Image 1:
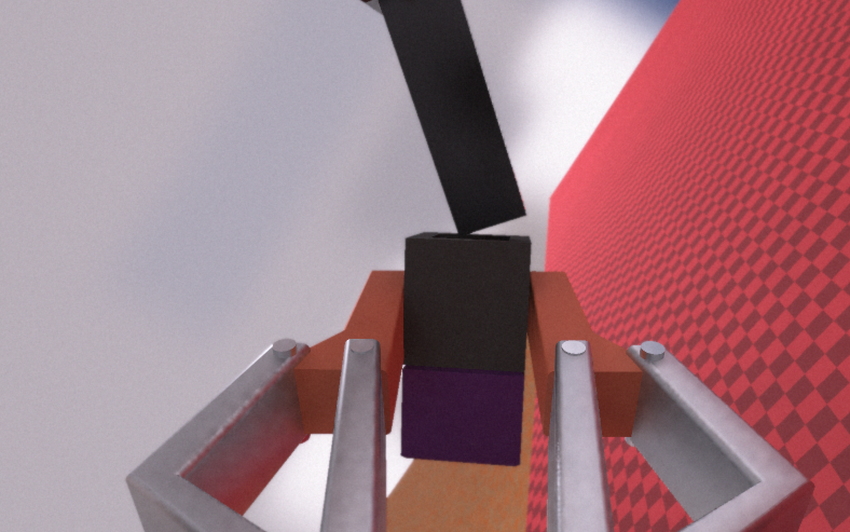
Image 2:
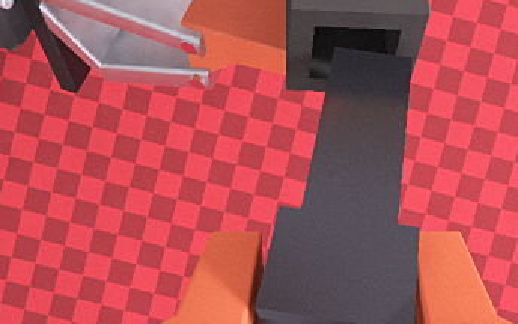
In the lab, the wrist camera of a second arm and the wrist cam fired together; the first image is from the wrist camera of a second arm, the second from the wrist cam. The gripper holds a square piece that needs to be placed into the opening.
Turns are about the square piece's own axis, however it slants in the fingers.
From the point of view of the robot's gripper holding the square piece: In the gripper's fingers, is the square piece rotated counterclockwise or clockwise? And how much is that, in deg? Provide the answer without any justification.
clockwise, 6°
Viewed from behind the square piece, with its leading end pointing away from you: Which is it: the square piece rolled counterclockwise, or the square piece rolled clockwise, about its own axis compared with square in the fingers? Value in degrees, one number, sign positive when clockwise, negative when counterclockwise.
6
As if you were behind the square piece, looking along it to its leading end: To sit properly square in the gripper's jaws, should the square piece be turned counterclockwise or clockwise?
counterclockwise
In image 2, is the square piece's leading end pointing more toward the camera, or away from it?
away
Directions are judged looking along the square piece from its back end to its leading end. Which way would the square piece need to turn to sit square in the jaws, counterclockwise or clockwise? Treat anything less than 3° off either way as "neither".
counterclockwise
